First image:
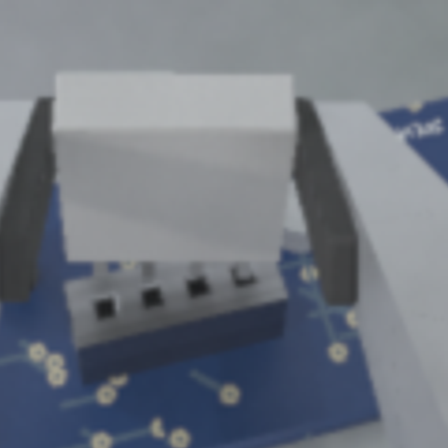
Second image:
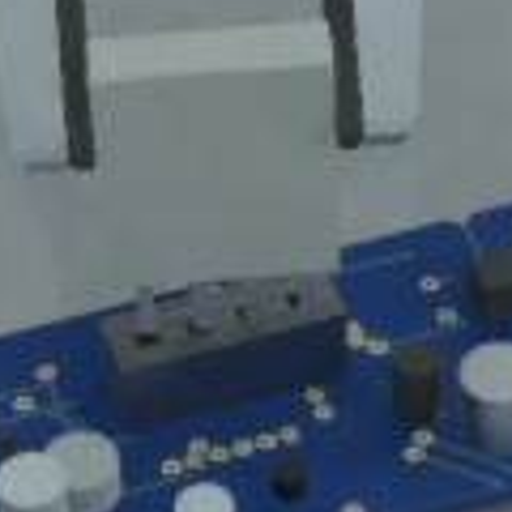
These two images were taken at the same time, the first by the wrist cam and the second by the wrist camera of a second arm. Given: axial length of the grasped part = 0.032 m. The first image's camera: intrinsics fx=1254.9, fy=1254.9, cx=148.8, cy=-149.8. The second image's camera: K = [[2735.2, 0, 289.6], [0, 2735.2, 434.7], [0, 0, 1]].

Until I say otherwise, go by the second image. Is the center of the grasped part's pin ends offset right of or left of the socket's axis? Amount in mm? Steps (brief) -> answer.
Tip at (228, 321), socket at (223, 315)
Gap along the axis ≈ 1.0 mm
Pushed straight in, it lands at (228, 328)
Its miss has a component of 4.1 px right
Scale that way ≈ 10.42 px/mm
Offset = 4.1 / 10.42 = 0.4 mm
So: 0.4 mm right
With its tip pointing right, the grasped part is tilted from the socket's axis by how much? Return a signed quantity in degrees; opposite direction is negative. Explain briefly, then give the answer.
Tip at (228, 321)
30 mm back along its center line: (210, 72)
If it were straight, that would be at (215, 83)
The difference has a component of 4.6 px left
At about 11.43 px/mm, that's 4.6 / 11.43 = 0.4 mm
Its back end leans asin(0.4 / 30) = 1° that way, so its tip points right
So: +1
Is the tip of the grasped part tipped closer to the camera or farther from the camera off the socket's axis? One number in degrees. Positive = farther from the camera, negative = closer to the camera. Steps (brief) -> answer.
Tip at (228, 321)
30 mm back along its center line: (210, 72)
If it were straight, that would be at (215, 83)
The difference has a component of 12.0 px farther from the camera
At about 7.57 px/mm, that's 12.0 / 7.57 = 1.6 mm
Its back end leans asin(1.6 / 30) = 3° that way, so its tip points closer to the camera
So: -3
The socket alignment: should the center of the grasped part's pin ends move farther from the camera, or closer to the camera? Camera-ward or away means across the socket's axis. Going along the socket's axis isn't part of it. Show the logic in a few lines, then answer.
The second image: tip at (228, 321), socket at (223, 315)
The first image: tip at (172, 270), socket at (175, 290)
Let g be the gap along the axis, d the offset away from the second image's camera, and s the offset to the right in the second image
s ≈ 0.4 mm
In the second image it looks -0.5 mm out along the axis: 0.69 g + 0.72 d = -0.5
In the first image it looks 2.0 mm out along the axis: 0.47 g - 0.88 d + 0.03 s = 2.0
Solving: g = 1.0 mm, d = -1.7 mm
So: Farther
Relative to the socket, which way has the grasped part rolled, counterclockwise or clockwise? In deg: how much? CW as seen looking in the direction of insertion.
14° clockwise
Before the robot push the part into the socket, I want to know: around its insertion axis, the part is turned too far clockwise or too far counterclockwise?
Too far clockwise
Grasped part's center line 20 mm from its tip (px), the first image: (173, 173)
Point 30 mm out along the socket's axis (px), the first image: (174, 123)
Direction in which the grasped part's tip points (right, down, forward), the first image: [0.01, 0.70, 0.71]
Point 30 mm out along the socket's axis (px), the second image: (210, 79)
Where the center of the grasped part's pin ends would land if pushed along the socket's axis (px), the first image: (172, 275)
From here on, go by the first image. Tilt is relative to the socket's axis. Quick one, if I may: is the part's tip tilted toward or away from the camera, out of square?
Away
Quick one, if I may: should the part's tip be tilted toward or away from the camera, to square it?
Toward
